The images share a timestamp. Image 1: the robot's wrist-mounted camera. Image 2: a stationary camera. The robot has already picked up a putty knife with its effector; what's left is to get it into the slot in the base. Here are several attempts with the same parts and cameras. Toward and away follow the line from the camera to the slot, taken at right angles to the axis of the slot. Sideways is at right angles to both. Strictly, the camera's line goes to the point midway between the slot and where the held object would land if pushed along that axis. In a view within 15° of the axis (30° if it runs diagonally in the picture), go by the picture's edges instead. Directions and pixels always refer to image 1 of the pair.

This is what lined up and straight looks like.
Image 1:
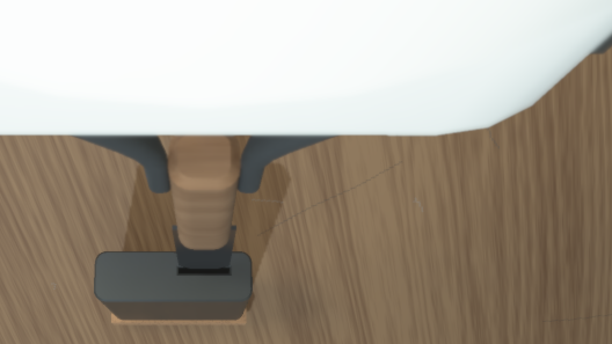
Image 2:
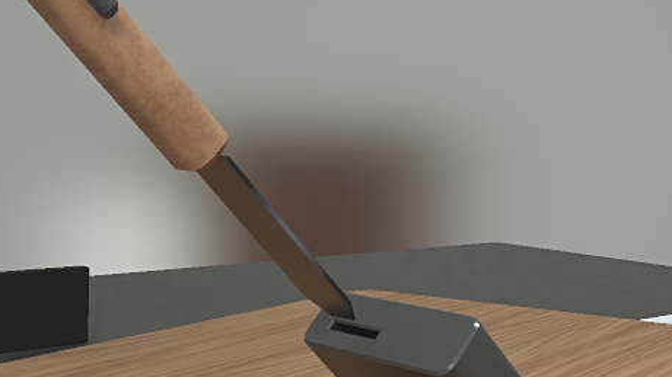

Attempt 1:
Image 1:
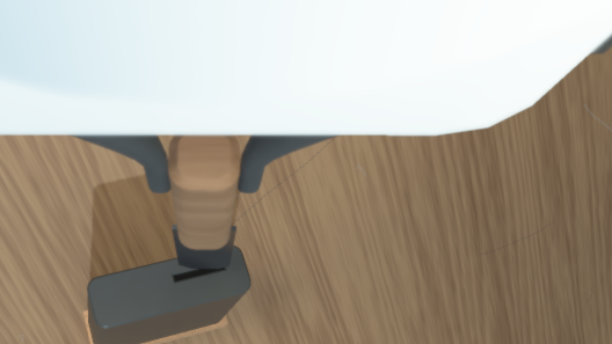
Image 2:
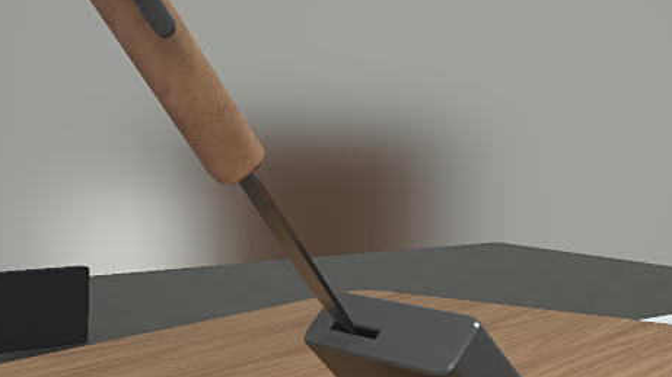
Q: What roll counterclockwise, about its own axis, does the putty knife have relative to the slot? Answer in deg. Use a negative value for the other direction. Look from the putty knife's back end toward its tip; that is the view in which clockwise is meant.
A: -17.0

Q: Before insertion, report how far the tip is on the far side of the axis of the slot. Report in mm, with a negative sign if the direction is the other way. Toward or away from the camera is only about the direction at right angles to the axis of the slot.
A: 1.8

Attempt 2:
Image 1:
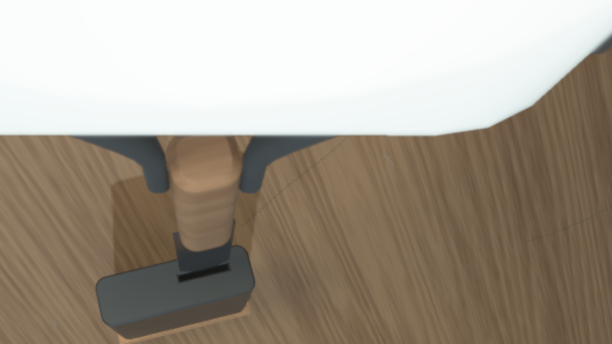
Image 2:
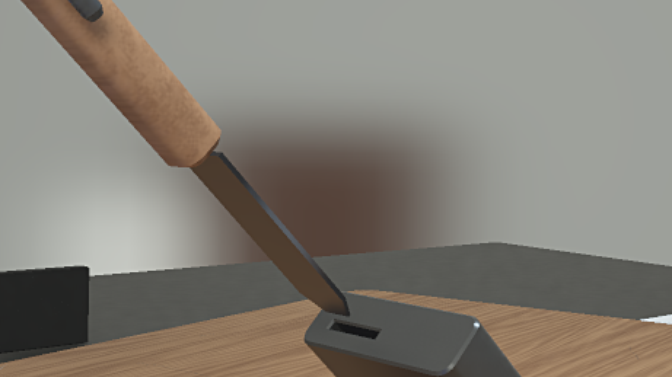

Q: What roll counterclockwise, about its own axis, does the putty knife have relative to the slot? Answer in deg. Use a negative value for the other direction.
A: 0.0

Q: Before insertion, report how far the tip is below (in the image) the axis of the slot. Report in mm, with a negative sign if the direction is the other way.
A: -0.4

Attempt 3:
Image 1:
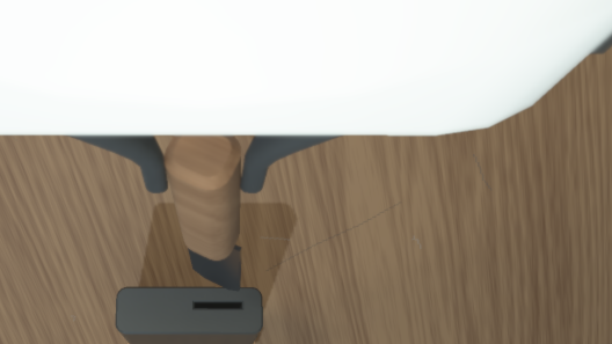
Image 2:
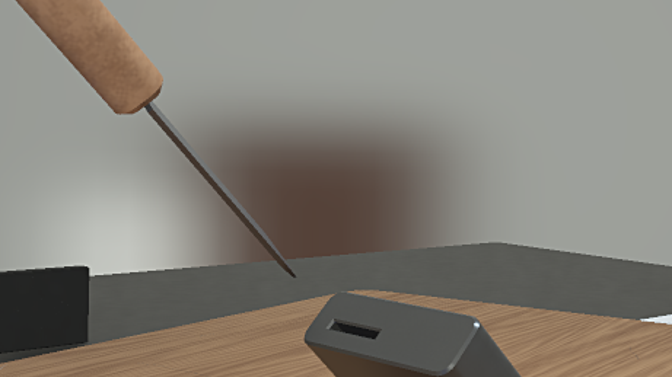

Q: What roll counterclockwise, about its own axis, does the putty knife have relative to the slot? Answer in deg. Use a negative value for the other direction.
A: -26.3

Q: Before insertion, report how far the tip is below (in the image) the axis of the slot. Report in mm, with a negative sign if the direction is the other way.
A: -3.0

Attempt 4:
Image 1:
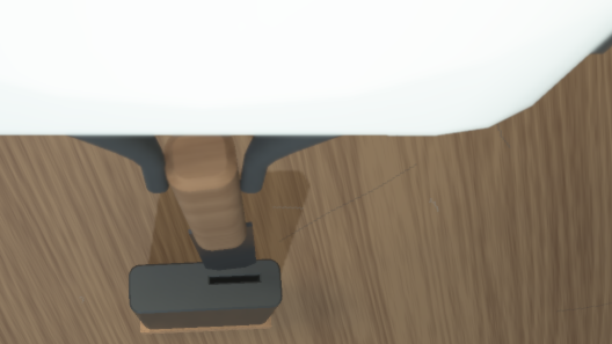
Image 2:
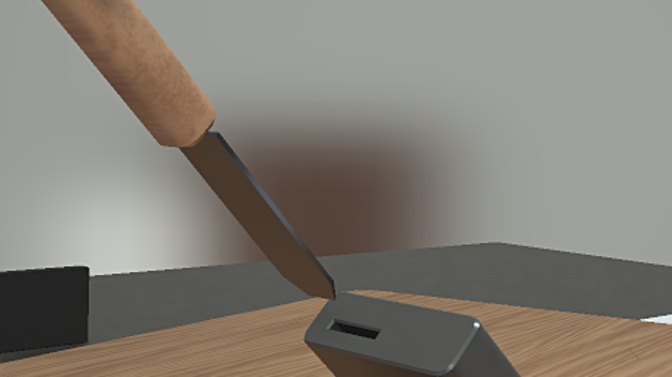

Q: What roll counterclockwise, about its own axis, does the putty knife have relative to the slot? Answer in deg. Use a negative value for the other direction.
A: 3.2

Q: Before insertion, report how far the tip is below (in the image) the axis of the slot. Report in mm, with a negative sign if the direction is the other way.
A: -1.4

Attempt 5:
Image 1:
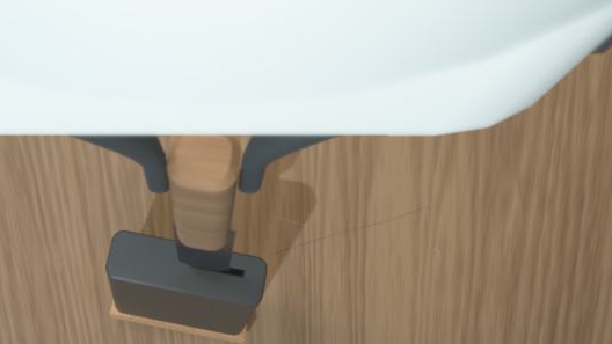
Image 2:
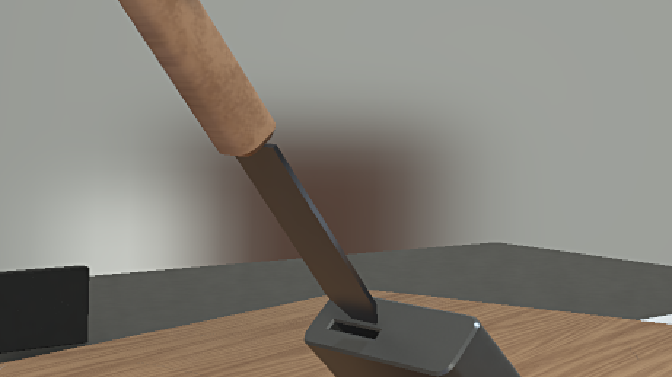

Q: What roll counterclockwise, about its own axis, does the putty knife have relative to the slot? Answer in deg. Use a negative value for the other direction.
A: 0.6

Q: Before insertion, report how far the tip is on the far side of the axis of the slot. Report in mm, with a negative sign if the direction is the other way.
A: -2.2
